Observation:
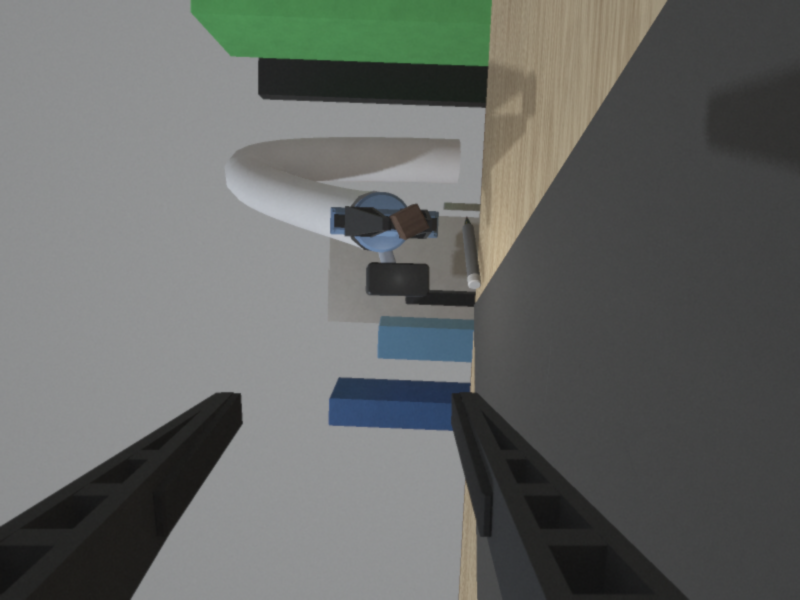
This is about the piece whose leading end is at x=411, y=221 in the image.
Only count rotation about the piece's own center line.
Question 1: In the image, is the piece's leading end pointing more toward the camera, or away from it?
toward
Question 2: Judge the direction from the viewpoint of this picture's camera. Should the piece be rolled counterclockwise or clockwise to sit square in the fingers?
clockwise
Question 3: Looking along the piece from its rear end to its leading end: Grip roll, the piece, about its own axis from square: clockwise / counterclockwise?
clockwise
